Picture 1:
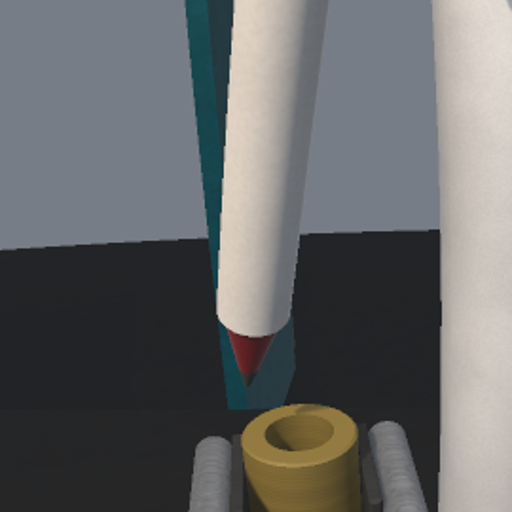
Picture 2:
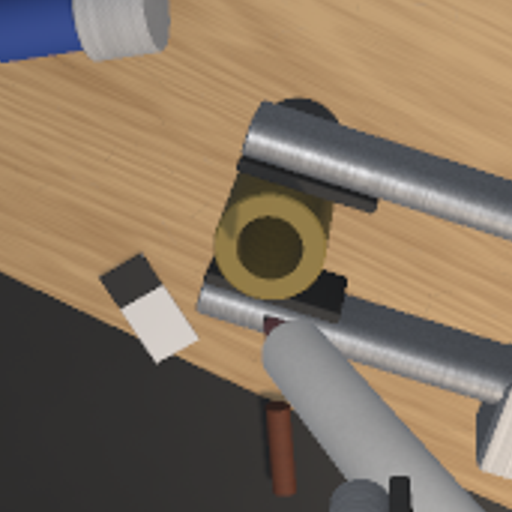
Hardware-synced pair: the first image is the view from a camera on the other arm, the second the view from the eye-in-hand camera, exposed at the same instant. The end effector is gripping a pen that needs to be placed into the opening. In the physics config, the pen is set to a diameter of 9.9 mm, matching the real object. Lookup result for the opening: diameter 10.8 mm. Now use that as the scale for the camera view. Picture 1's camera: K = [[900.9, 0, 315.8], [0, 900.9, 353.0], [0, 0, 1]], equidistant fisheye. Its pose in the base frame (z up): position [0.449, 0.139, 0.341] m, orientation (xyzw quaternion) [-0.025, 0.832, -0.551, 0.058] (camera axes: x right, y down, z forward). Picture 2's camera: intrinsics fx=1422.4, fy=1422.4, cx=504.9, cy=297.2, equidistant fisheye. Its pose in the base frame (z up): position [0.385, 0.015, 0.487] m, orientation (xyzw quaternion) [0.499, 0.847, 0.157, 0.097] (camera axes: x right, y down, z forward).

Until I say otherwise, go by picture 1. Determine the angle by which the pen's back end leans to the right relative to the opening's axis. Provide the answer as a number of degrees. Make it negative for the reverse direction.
8
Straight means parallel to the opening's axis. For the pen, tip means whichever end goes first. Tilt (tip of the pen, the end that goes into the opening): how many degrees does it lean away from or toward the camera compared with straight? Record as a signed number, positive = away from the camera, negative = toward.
20°
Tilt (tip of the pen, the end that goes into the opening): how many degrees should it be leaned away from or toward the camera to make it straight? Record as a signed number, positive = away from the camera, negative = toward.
-20°
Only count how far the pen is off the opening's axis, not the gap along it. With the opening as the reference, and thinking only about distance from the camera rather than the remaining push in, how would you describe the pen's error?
Closer to the camera than the target
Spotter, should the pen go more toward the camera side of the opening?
No
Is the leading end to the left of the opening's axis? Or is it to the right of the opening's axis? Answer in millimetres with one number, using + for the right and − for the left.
-7
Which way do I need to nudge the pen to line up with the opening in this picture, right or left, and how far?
Right, 7 mm
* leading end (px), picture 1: (247, 383)
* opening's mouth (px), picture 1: (299, 432)
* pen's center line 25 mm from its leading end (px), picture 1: (258, 252)
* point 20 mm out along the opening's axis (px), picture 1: (288, 314)
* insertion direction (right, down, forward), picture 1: [0.07, 0.89, 0.45]
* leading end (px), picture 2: (266, 317)
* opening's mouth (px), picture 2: (269, 248)
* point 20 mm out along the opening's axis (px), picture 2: (256, 296)
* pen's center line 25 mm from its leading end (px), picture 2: (315, 378)
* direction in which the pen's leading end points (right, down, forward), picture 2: [-0.42, -0.32, 0.85]
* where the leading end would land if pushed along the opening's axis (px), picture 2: (272, 291)
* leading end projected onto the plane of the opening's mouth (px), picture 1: (254, 444)
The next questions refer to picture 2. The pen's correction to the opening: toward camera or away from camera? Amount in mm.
Toward camera, 7 mm.
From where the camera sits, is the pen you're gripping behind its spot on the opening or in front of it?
Behind
